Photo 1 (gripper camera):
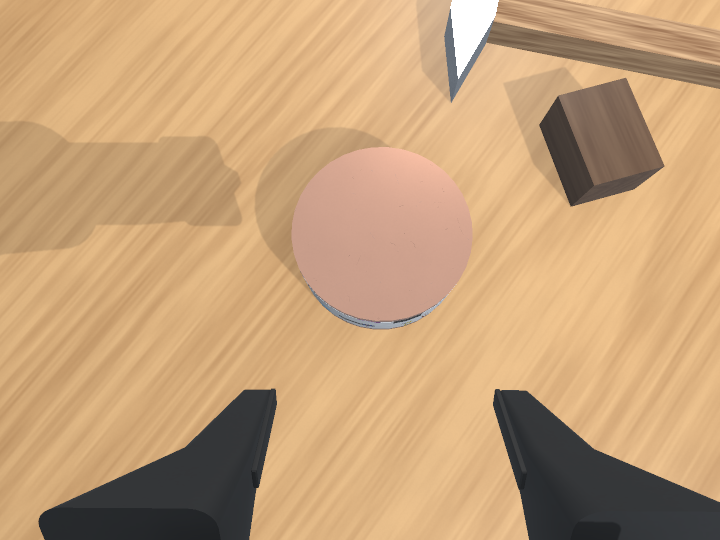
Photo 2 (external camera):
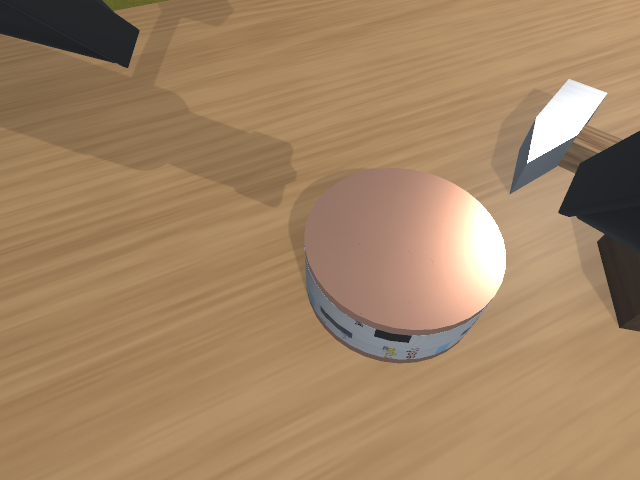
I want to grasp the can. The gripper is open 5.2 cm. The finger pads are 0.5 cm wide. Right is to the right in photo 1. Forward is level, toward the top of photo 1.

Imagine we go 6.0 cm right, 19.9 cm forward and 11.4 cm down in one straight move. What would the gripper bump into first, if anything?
Nothing
